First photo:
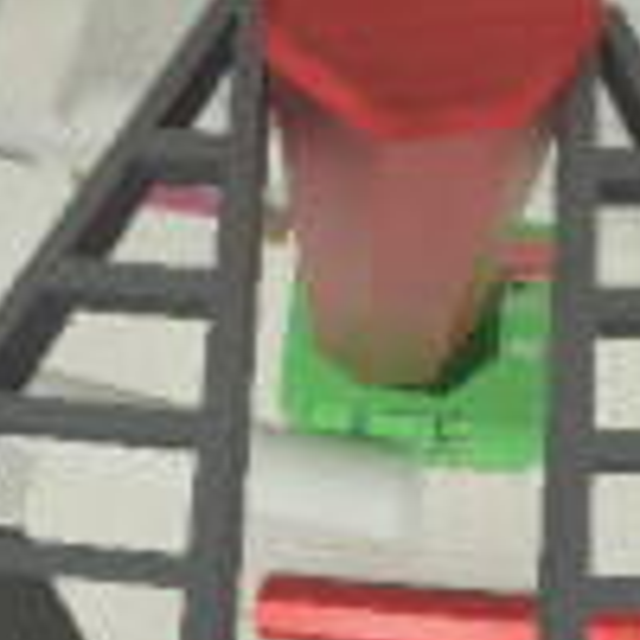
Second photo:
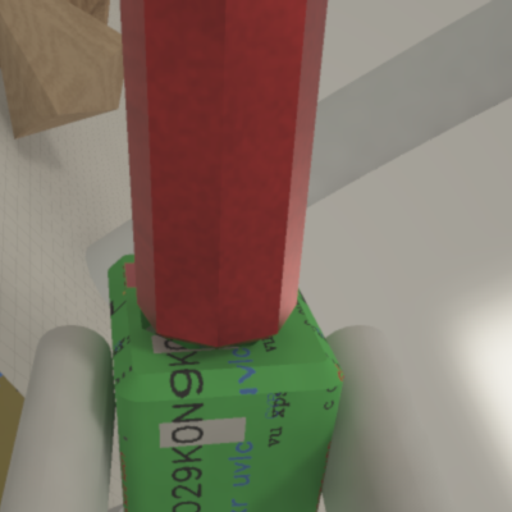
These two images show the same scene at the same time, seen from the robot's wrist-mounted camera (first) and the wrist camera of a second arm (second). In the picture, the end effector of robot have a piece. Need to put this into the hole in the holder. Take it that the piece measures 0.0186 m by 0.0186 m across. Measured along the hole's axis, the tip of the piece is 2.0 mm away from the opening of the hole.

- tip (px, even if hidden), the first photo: [387, 310]
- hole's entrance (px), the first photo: [423, 315]
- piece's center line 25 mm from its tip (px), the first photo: [393, 269]
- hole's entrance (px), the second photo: [209, 308]
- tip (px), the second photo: [216, 311]
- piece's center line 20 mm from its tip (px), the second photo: [219, 152]
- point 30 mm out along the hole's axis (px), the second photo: [218, 65]
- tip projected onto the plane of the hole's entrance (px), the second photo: [215, 325]
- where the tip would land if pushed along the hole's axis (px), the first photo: [387, 312]
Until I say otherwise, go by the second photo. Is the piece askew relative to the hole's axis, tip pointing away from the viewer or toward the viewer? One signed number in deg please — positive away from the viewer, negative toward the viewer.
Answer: -1
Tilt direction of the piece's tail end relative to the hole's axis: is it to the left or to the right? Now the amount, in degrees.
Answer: left, 1°
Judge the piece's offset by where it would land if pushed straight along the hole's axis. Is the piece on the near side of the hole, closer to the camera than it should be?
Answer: Yes
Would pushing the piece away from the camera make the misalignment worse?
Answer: No
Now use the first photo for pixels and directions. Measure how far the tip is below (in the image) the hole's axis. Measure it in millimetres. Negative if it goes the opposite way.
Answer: -0.4
